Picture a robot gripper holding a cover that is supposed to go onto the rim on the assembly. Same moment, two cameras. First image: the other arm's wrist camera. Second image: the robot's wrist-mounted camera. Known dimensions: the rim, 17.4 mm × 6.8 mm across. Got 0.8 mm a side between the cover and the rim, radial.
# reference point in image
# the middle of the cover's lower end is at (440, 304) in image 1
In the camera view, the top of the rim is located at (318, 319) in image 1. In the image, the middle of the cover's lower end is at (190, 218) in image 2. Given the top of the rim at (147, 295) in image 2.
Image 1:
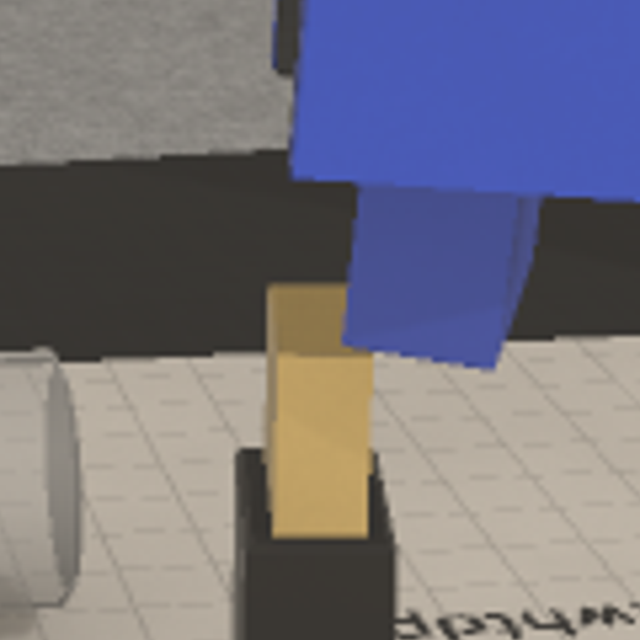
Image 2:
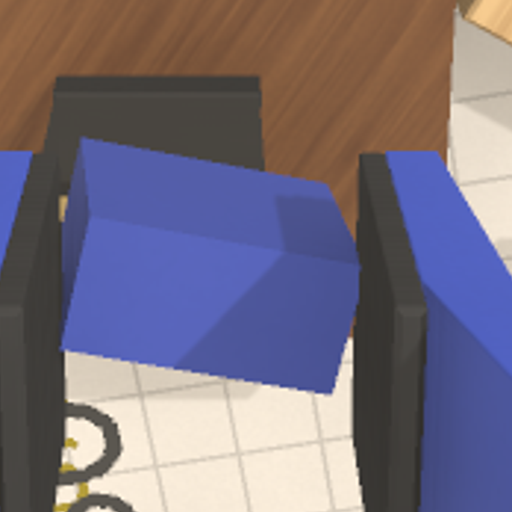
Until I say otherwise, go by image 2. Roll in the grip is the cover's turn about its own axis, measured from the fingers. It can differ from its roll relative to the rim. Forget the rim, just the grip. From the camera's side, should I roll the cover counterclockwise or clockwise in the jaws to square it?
counterclockwise
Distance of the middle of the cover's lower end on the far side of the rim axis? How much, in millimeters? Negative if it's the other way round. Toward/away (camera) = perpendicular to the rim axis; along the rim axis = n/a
-9
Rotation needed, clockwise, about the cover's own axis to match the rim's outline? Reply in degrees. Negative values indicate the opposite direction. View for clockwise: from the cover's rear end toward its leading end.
-13
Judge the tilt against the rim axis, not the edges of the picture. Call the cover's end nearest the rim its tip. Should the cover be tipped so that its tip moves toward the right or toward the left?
Its tip should move toward the right.
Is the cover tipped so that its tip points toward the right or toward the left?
Its tip points toward the left.
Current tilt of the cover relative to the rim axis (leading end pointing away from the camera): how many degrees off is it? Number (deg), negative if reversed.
4
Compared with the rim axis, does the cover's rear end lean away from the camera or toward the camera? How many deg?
toward, 4°
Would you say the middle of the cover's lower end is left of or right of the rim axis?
right
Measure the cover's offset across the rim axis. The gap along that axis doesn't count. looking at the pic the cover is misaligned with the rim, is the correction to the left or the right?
to the left
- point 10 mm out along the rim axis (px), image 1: (322, 188)
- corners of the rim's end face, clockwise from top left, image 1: (268, 284), (357, 285), (373, 356), (277, 355)
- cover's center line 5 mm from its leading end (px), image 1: (448, 240)
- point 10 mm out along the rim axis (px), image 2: (143, 350)
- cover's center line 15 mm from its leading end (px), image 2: (208, 286)
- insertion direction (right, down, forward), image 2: [0.00, -0.37, 0.93]
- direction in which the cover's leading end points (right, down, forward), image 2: [-0.10, -0.30, 0.95]
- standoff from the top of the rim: 2 mm
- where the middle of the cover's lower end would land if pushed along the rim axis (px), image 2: (190, 206)
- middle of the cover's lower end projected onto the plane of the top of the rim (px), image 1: (438, 336)
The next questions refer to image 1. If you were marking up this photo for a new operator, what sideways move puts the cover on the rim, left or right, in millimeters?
Left, 9 mm
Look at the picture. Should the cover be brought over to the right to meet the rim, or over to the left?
left
